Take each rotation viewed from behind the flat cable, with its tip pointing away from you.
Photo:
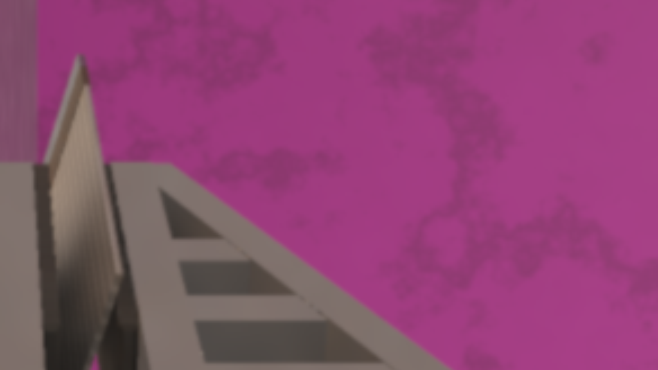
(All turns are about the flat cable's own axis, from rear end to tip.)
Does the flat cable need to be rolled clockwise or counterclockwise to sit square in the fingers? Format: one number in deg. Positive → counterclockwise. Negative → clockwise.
16
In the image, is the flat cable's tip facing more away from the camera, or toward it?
Away
